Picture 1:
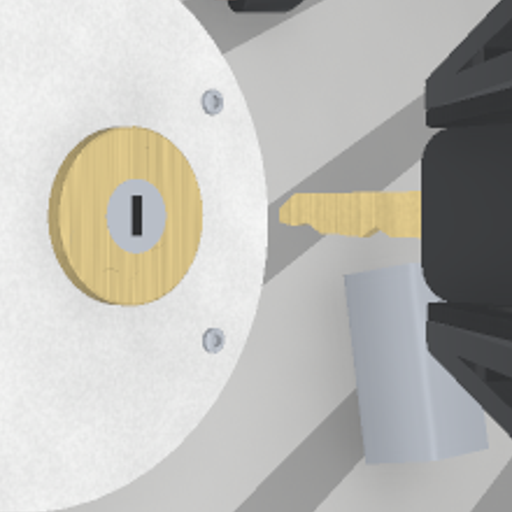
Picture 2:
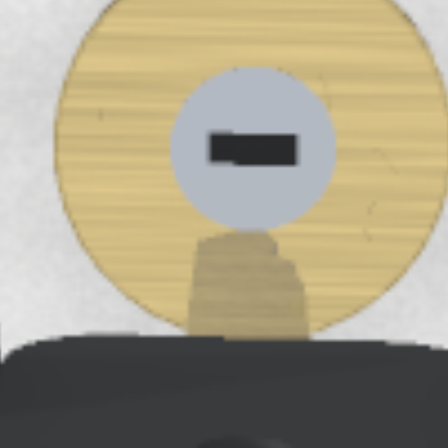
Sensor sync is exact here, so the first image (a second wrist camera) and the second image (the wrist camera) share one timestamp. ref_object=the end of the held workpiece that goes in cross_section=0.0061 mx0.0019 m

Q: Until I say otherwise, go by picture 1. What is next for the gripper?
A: It's lined up and straight, so guide it straight in.
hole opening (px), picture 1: [136, 216]
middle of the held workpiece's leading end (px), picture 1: [283, 215]
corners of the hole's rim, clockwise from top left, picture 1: [131, 195], [142, 196], [142, 235], [131, 236]
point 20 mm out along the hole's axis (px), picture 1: [220, 215]
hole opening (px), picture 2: [253, 149]
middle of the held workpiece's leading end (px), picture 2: [250, 247]
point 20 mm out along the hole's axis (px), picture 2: [251, 204]
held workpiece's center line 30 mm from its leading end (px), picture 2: [247, 389]
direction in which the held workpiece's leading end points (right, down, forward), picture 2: [0.02, -0.23, 0.97]
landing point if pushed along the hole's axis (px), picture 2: [253, 148]
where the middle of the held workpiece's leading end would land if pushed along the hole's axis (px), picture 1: [137, 216]
